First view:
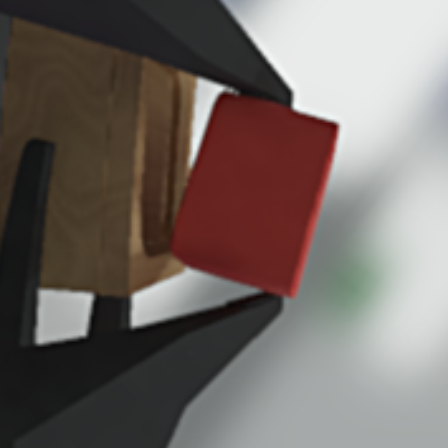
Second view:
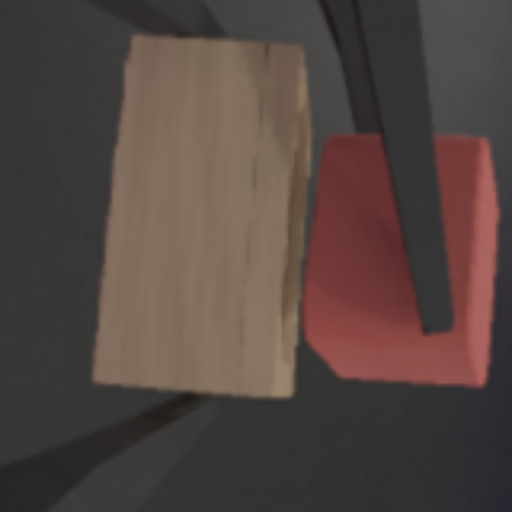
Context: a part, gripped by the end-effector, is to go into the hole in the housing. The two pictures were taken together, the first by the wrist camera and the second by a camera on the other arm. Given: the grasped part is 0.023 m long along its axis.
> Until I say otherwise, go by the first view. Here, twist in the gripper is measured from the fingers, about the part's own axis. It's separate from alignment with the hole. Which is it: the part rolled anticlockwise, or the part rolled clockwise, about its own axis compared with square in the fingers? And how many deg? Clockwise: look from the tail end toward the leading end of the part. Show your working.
Across its leading end, its midline runs from (179, 259) to (225, 109)
Square in the fingers, that would run from (181, 259) to (223, 106)
So it's rolled about 11° clockwise
Final answer: 11° clockwise
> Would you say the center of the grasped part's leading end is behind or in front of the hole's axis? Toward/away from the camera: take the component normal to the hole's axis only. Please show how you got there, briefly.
The first view: leading end at (202, 182), hole at (168, 153)
The second view: leading end at (334, 260), hole at (295, 242)
Let g be the gap along the axis, d the offset away from the first view's camera, and s the offset downward in the first view
s ≈ 5.0 mm
In the first view it looks 6.7 mm out along the axis: 0.98 g + 0.22 d = 6.7
In the second view it looks 2.1 mm across the axis (down is positive): 0.99 d - 0.11 s = 2.1
Solving: g = 6.2 mm, d = 2.7 mm
Final answer: behind
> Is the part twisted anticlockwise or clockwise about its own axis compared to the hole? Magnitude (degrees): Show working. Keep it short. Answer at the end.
Across its leading end, its midline runs from (179, 259) to (225, 109)
Matched to the hole, that would run from (181, 259) to (223, 106)
So it's rolled about 11° clockwise
Final answer: 11° clockwise
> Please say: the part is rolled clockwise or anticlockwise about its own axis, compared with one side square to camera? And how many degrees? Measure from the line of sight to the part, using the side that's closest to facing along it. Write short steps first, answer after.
Across its leading end, its midline runs from (179, 259) to (225, 109)
Square to the camera, that would run from (181, 259) to (224, 106)
So it's rolled about 9° clockwise
Final answer: 9° clockwise
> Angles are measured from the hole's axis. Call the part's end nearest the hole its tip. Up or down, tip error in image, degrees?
Up 12°
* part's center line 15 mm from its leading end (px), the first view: (278, 204)
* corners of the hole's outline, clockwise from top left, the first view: (155, 47), (191, 78), (180, 240), (141, 248)
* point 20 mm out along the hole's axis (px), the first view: (274, 159)
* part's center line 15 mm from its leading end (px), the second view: (434, 264)
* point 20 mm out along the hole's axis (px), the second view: (424, 252)
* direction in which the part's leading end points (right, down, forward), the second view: [-0.99, -0.04, 0.15]
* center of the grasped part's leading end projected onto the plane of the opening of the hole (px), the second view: (292, 257)
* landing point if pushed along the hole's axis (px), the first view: (169, 180)
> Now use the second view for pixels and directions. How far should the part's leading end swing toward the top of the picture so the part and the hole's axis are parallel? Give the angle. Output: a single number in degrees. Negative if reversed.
+1
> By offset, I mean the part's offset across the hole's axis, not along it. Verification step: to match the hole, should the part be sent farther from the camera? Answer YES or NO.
YES
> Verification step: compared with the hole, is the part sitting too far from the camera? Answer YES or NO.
NO
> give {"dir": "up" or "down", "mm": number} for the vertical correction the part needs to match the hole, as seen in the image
{"dir": "up", "mm": 2.2}
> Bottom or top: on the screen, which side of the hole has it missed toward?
bottom
